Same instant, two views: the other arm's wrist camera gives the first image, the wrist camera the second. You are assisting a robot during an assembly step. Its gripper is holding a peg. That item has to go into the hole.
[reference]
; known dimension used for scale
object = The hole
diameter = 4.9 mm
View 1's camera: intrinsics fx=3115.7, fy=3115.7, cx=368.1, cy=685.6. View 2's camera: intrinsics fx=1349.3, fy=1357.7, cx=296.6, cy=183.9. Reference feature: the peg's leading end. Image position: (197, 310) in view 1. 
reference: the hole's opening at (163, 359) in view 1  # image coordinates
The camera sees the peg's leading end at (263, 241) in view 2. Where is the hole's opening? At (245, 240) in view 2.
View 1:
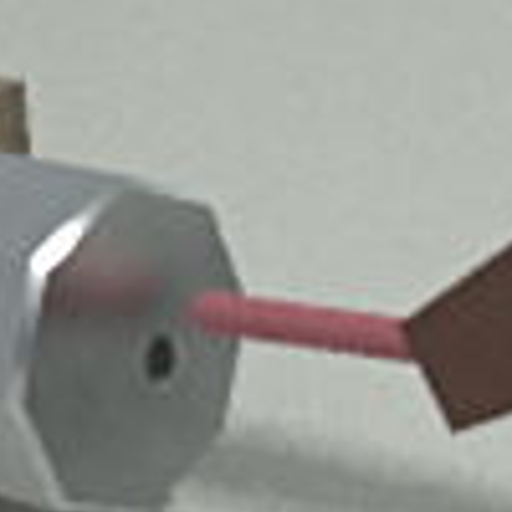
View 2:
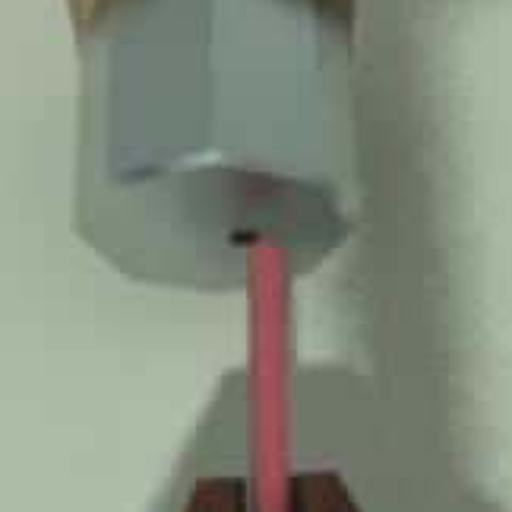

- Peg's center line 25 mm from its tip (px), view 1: (390, 338)
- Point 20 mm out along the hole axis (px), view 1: (317, 395)
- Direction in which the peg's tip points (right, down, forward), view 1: [-0.78, -0.18, 0.60]
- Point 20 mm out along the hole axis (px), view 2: (249, 387)
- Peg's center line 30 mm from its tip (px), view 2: (269, 472)
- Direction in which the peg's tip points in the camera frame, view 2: [-0.03, -0.83, 0.56]
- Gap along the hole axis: 3 mm
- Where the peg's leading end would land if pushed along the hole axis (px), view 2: (263, 220)
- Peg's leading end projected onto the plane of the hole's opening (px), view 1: (174, 306)
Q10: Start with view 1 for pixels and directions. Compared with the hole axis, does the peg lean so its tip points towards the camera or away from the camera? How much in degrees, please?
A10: Away, 2 deg
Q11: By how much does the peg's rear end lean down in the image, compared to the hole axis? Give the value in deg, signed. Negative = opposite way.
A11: -3
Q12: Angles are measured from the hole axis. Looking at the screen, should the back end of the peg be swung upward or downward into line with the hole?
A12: downward
